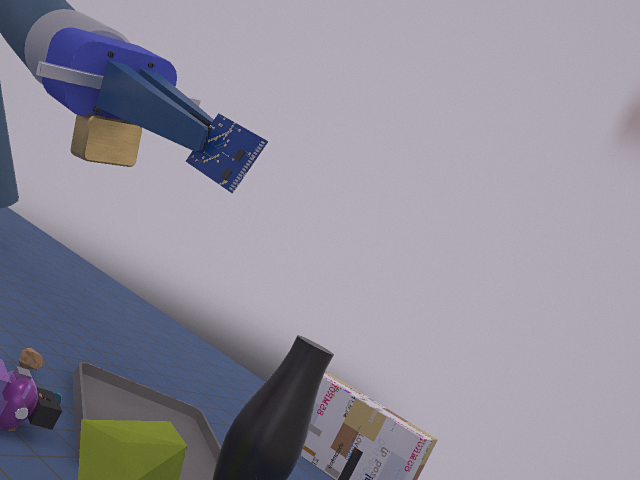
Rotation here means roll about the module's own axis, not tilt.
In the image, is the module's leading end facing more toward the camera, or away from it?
Toward

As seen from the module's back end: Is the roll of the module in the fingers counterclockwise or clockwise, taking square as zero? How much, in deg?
21.5 degrees counterclockwise

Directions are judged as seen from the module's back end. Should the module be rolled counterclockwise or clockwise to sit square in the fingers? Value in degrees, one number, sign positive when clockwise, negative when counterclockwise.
+21.5

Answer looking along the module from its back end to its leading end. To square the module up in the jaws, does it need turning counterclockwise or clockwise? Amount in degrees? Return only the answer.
21.5 degrees clockwise

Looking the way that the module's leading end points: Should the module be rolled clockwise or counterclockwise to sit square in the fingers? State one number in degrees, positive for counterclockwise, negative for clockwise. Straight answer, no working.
-21.5
